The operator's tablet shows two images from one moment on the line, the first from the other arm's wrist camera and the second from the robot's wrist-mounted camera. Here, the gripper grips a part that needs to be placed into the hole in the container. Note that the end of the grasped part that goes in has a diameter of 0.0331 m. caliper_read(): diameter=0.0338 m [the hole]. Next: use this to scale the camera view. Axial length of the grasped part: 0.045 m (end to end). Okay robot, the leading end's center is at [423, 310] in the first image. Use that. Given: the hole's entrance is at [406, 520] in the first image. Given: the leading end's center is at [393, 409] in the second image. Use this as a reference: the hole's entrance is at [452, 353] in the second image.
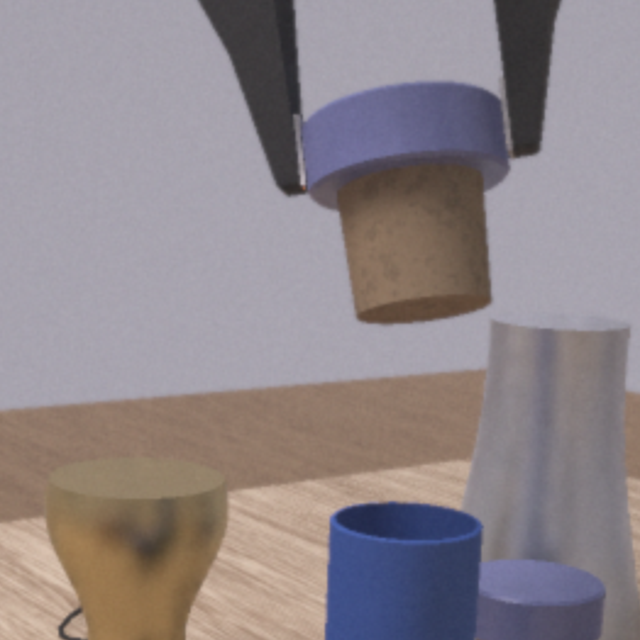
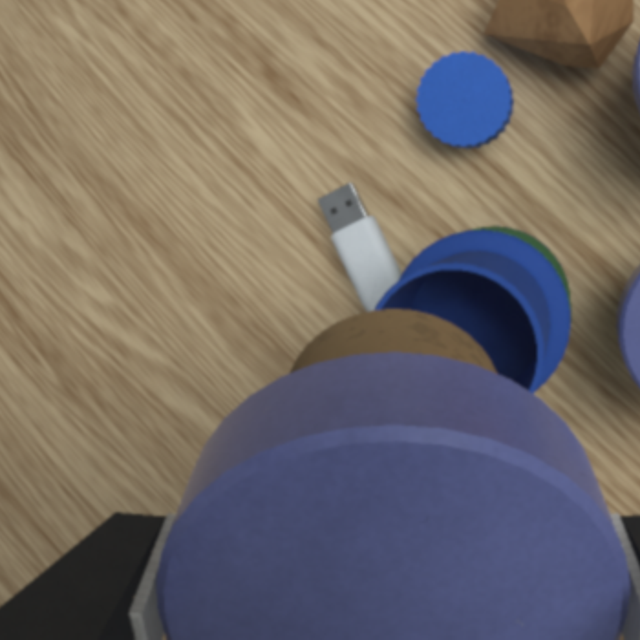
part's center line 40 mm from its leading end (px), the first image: [404, 138]
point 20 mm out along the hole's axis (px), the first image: [411, 438]
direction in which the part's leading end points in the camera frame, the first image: [0.11, 0.99, -0.06]
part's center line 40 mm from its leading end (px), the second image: [393, 596]
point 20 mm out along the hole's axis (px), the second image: [436, 372]
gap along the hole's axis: 50.2 mm
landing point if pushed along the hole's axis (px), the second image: [445, 351]
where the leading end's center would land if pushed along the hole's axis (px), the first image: [411, 521]
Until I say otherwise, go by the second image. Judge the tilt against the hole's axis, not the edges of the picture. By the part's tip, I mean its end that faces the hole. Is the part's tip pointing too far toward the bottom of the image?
No
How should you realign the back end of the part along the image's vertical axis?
Tilt it up
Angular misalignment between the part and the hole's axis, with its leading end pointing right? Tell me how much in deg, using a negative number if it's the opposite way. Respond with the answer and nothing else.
-11
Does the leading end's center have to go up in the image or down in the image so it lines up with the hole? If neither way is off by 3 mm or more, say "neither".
neither
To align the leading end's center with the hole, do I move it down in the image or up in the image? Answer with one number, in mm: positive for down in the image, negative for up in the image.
0.5
